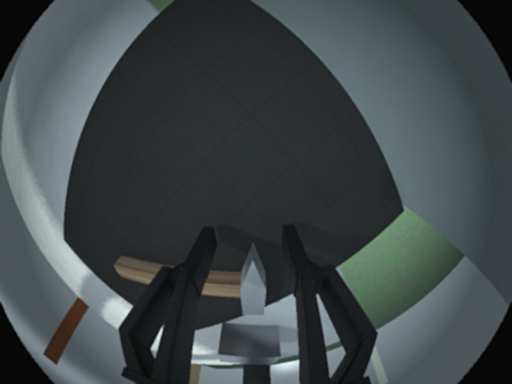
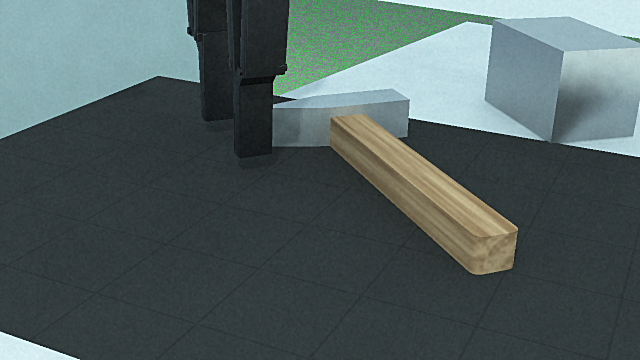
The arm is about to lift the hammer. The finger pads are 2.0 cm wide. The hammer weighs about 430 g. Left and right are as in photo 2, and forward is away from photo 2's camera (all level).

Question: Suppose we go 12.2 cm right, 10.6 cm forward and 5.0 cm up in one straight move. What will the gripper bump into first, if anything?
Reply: Nothing
